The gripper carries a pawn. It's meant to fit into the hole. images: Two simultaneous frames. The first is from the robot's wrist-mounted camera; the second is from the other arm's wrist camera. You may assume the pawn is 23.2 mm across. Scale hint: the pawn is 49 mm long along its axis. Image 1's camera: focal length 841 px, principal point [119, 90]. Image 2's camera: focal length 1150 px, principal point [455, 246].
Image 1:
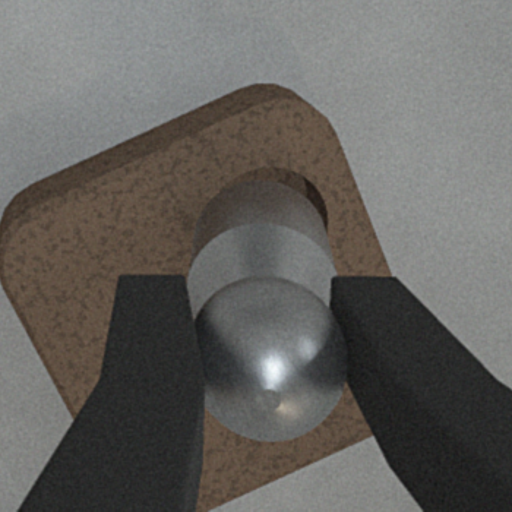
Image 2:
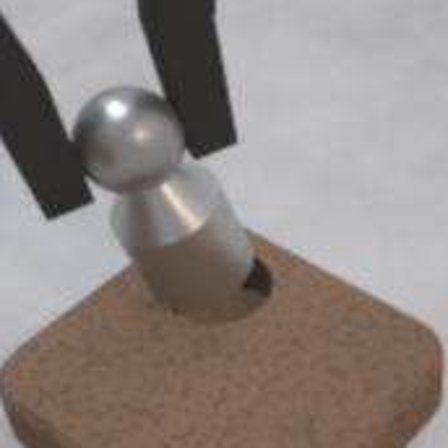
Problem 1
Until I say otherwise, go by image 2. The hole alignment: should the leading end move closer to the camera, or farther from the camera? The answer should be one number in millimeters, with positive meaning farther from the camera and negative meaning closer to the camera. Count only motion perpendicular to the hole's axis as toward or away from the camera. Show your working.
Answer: Image 2: leading end at [202, 269], hole at [219, 286]
Image 1: leading end at [259, 241], hole at [266, 227]
Let g be the gap along the axis, d the offset away from image 2's camera, and s the offset to the right in image 2
s ≈ -3.0 mm
In image 2 it looks 4.2 mm out along the axis: 0.71 g + 0.7 d + 0.01 s = 4.2
In image 1 it looks 1.4 mm out along the axis: 0.47 g - 0.56 d + 0.69 s = 1.4
Solving: g = 6.6 mm, d = -0.7 mm
=> 0.7
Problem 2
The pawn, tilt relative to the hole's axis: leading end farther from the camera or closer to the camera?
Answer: Farther
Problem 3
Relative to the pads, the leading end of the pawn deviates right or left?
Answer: Right
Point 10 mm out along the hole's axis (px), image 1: [282, 250]
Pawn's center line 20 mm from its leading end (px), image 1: [262, 291]
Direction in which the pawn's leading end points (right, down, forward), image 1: [0.14, -0.21, 0.97]
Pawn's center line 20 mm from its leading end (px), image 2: [167, 207]
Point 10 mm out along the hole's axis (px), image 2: [214, 253]
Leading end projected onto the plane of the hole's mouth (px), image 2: [205, 290]
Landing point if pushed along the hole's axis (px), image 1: [250, 227]
